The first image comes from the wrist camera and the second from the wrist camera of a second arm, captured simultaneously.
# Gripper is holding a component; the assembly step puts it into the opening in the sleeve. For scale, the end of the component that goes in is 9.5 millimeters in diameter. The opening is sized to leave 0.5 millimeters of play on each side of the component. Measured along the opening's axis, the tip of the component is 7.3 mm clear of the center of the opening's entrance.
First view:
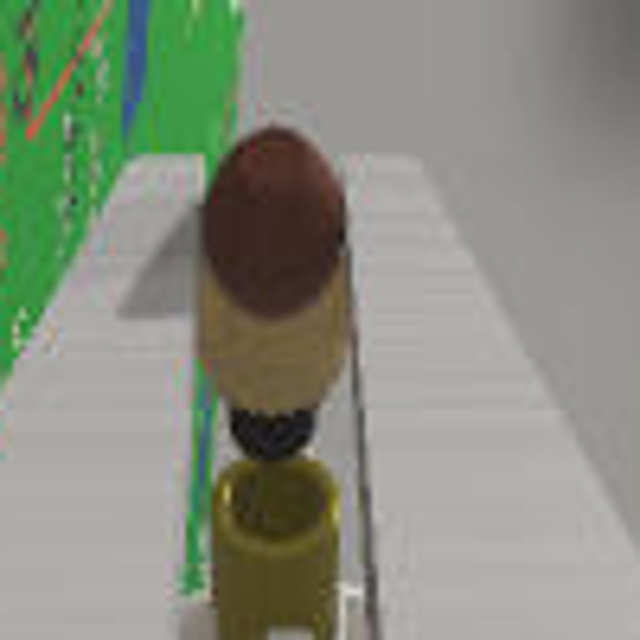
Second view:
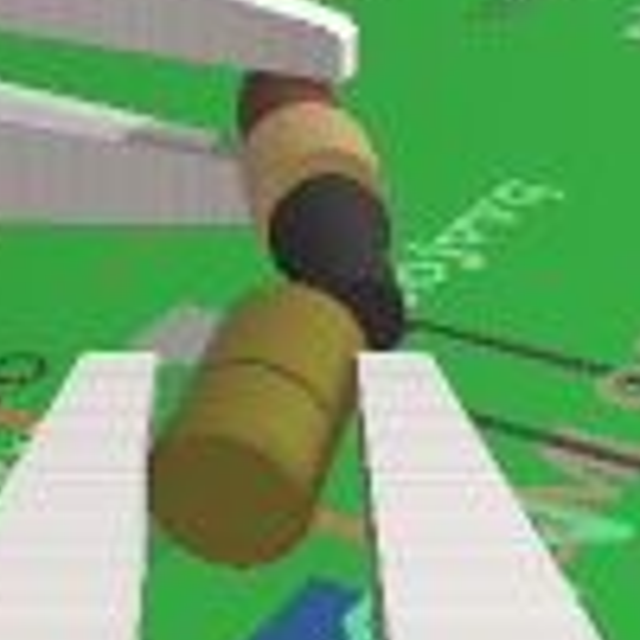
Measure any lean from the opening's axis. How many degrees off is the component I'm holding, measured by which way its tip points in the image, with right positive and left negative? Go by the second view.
19°

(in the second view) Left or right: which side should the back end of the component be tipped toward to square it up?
Right
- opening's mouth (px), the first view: (274, 500)
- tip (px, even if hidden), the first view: (272, 420)
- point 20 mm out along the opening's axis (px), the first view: (274, 377)
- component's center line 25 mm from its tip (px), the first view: (272, 334)
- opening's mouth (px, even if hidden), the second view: (292, 350)
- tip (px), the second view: (358, 321)
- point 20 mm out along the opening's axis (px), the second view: (335, 253)
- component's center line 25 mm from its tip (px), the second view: (319, 206)
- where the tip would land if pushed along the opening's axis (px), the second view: (343, 359)
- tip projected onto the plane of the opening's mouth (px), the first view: (272, 463)

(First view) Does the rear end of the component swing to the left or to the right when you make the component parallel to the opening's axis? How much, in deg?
0 deg
